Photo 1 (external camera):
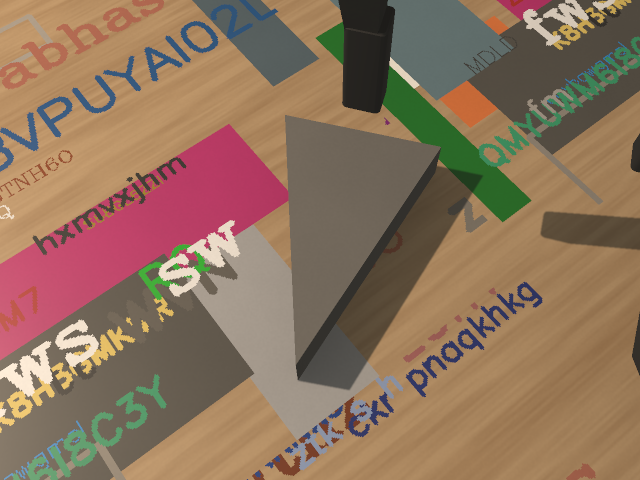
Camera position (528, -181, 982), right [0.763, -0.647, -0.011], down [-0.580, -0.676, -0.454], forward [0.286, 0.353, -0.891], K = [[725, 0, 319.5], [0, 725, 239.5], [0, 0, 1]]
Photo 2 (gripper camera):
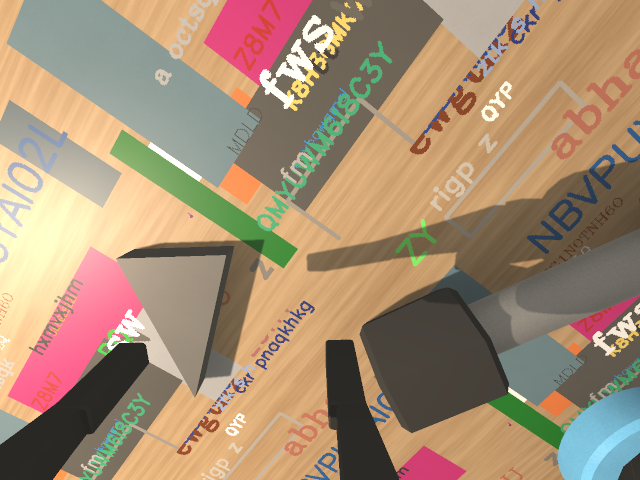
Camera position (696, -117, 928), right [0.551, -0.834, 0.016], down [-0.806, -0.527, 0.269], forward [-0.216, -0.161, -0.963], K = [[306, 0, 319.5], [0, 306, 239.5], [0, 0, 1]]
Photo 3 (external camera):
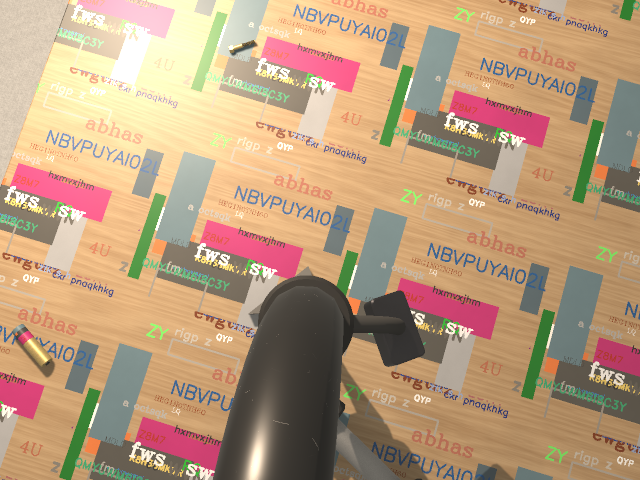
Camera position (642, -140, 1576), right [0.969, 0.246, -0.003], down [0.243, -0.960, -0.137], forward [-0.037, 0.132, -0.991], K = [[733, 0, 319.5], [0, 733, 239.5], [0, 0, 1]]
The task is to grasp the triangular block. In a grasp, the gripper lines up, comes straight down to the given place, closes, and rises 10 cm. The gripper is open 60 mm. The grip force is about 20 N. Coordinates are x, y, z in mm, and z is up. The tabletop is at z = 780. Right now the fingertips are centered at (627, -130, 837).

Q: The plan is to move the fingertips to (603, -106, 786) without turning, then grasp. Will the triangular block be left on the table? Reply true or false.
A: false

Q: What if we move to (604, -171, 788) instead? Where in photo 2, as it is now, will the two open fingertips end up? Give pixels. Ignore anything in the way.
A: (249, 362) and (361, 360)

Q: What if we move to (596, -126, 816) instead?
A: (133, 370) and (275, 368)
